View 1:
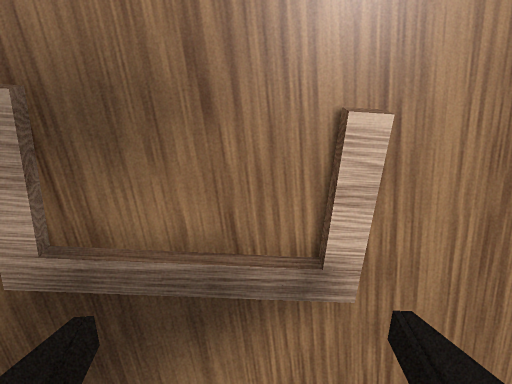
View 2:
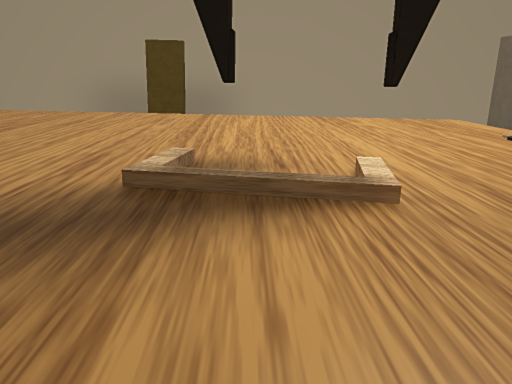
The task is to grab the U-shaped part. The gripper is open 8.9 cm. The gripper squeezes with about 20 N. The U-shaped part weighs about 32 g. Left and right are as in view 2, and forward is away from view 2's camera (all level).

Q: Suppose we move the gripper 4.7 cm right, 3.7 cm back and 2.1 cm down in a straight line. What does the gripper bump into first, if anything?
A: Nothing
